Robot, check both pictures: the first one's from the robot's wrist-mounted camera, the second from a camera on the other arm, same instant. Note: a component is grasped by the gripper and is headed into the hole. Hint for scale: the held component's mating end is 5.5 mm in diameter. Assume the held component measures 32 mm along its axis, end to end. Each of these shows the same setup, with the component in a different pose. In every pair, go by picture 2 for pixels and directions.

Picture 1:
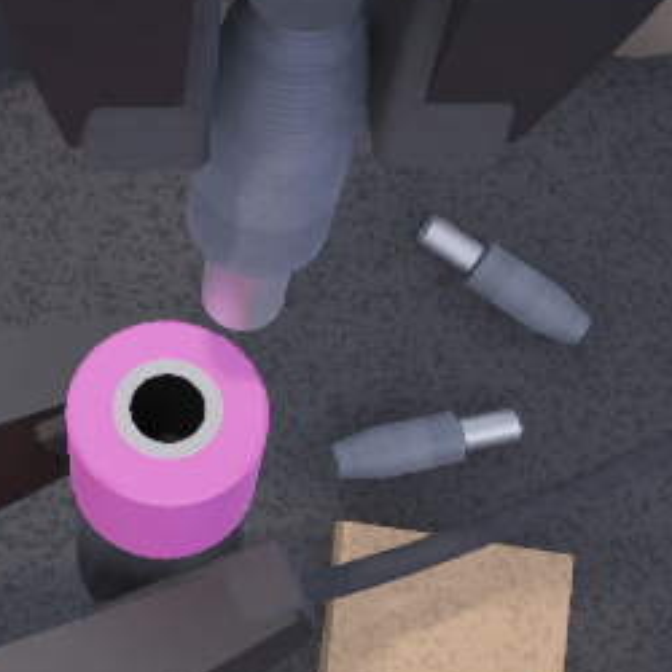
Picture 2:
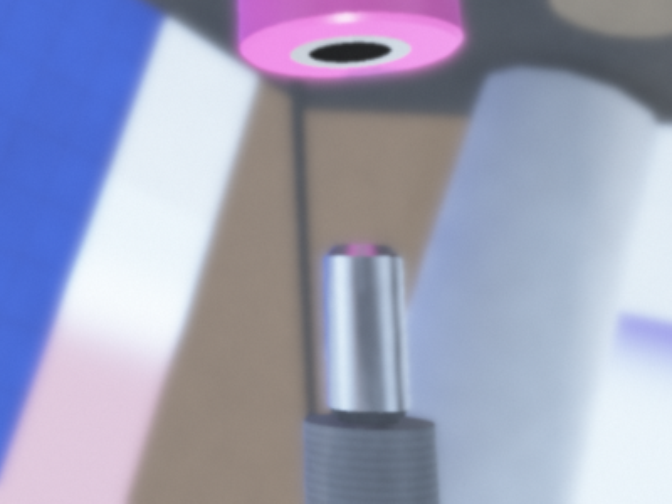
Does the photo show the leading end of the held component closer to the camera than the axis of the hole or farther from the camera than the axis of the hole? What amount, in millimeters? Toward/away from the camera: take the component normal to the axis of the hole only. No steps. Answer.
farther, 5.1 mm
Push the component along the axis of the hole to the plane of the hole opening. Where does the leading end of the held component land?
(349, 70)

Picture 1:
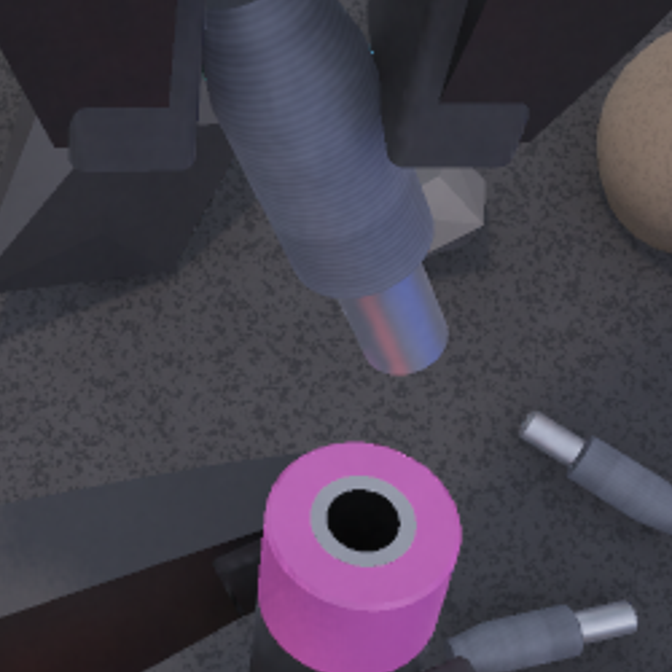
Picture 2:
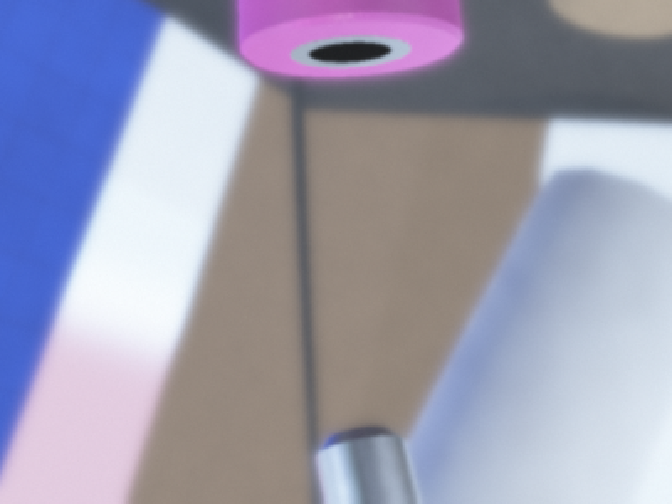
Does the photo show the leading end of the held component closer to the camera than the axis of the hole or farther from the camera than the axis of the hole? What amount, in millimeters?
closer, 0.3 mm
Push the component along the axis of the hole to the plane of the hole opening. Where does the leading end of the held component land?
(332, 52)

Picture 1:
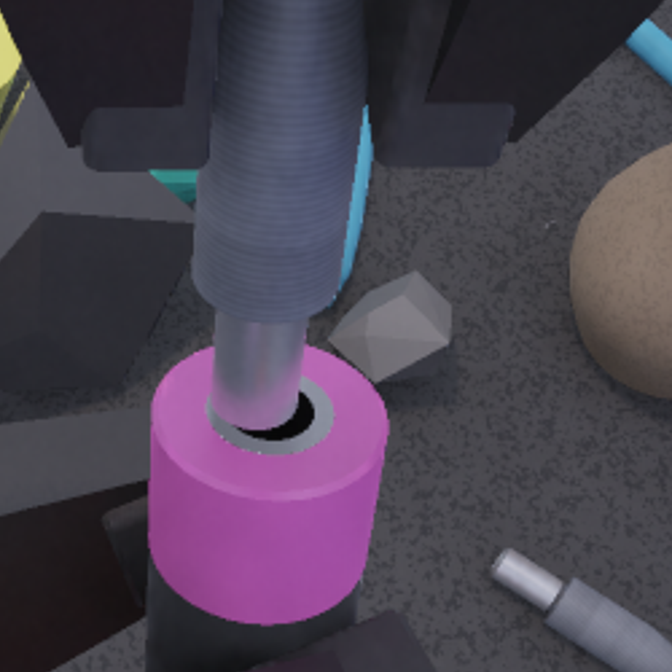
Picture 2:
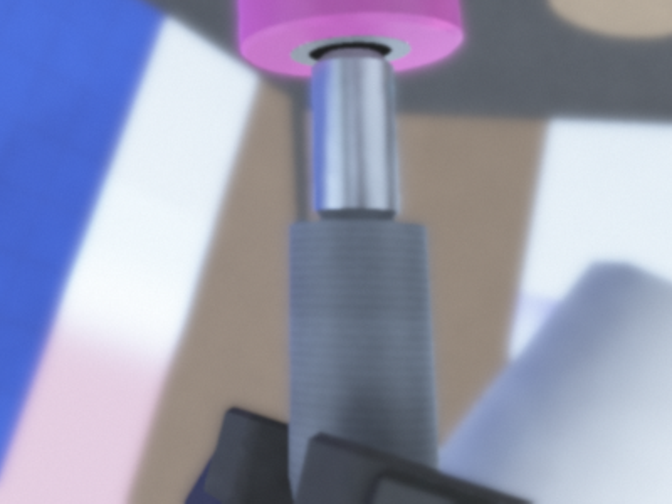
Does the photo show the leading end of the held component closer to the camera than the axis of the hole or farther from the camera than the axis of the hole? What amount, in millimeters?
closer, 1.2 mm
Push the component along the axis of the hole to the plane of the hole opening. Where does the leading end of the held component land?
(351, 47)

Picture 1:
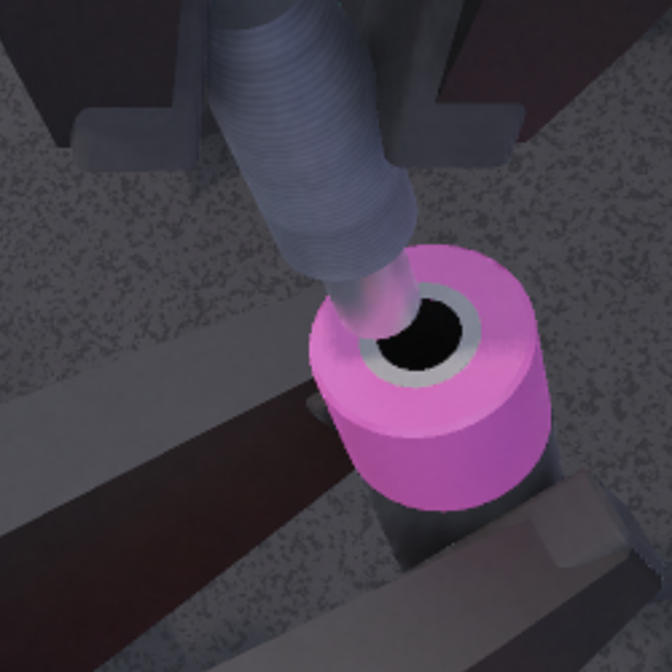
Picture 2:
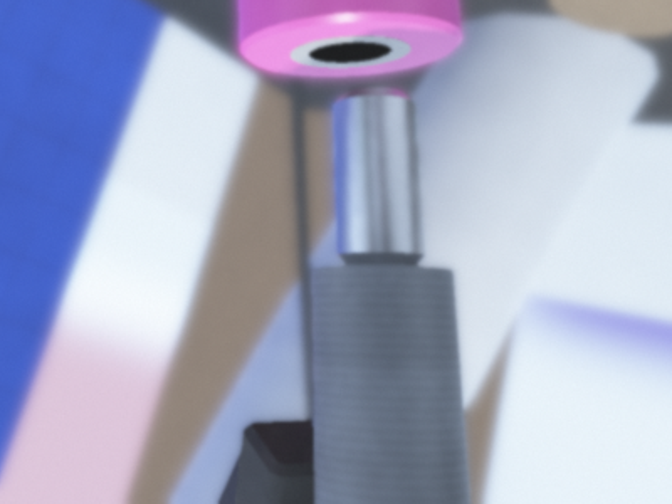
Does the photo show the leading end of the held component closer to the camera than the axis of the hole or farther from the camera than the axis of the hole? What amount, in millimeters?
closer, 1.5 mm
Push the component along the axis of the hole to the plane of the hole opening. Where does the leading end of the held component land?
(369, 45)
